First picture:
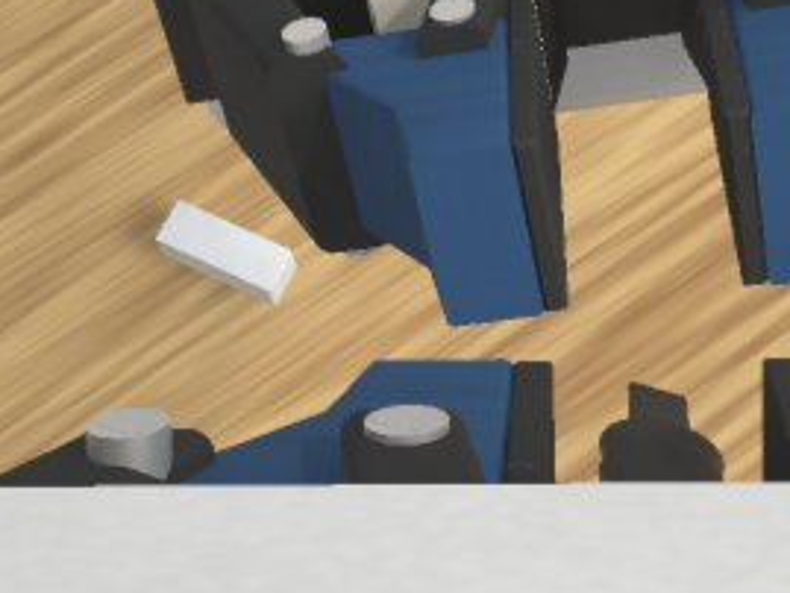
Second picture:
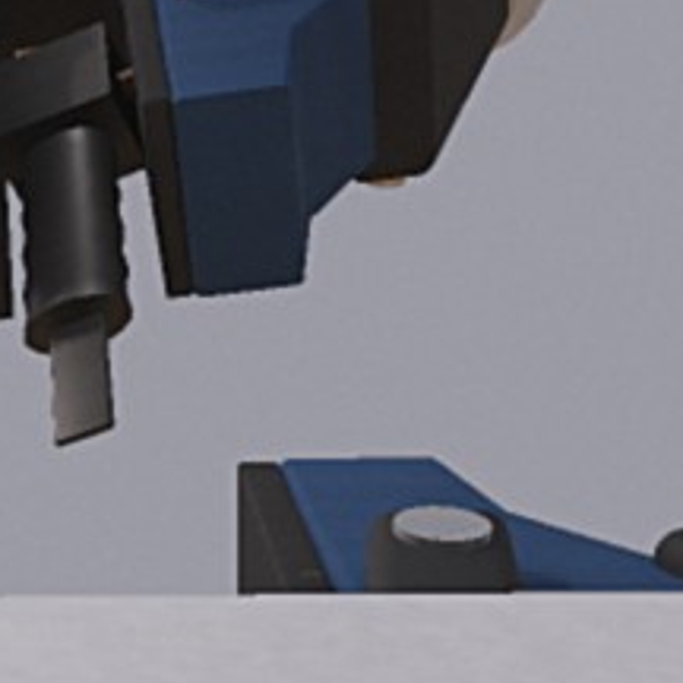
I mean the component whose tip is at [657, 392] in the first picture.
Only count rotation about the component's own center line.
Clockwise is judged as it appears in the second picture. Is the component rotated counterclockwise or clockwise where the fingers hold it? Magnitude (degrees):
Counterclockwise, 17°
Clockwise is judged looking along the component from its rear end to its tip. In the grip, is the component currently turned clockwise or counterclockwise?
Clockwise
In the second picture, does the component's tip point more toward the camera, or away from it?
Toward
